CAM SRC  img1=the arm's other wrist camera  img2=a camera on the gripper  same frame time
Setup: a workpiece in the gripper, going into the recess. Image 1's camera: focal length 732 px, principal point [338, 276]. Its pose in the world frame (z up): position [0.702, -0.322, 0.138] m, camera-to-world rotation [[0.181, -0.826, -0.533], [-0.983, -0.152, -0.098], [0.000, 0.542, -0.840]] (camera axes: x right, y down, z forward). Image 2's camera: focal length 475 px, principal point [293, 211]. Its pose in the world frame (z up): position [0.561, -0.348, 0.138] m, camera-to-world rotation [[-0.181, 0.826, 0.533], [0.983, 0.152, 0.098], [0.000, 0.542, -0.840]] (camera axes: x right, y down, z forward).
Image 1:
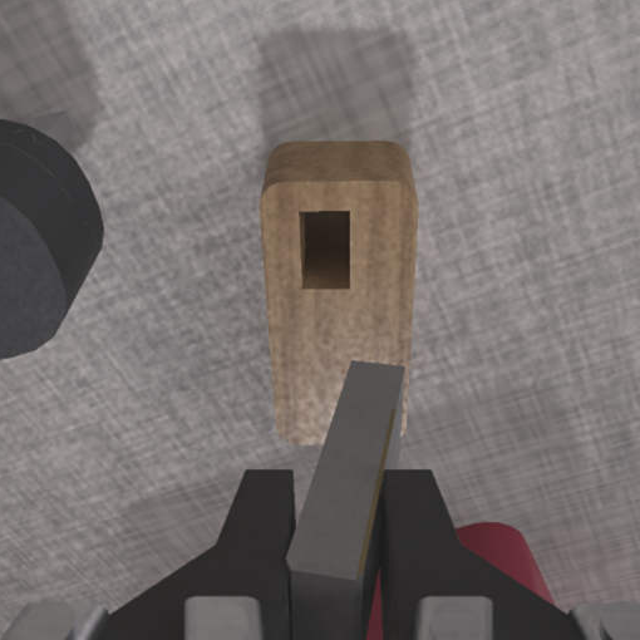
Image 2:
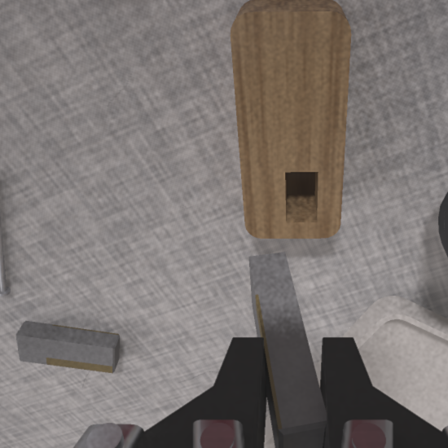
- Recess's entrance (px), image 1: [325, 251]
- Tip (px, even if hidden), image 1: [376, 405]
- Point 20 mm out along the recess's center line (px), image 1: [323, 313]
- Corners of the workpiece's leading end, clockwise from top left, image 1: [356, 362], [400, 367], [396, 447], [354, 441]
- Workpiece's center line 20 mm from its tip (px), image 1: [353, 500]
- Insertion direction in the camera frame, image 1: [0.00, -0.54, 0.84]
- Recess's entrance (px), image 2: [301, 198]
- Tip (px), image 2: [267, 277]
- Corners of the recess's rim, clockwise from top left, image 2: [285, 172], [318, 171], [317, 222], [286, 222]
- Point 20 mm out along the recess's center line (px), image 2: [302, 238]
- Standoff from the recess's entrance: 0.039 m
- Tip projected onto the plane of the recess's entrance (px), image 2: [273, 188]
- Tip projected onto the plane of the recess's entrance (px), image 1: [368, 265]
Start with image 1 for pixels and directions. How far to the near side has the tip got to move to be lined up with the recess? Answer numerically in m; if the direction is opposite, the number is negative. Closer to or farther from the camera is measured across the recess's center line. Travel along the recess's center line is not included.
+0.003
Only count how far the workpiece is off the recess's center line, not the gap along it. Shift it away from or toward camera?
Toward
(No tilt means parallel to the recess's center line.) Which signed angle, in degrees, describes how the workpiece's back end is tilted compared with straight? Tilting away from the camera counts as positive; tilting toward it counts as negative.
-7°
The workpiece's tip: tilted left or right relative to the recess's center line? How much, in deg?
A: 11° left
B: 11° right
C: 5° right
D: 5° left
B
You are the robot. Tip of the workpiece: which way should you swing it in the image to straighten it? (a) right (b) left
b
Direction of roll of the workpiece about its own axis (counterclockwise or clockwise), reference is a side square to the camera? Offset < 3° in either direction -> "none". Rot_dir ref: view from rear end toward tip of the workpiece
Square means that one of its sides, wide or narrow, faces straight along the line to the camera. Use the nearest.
Counterclockwise
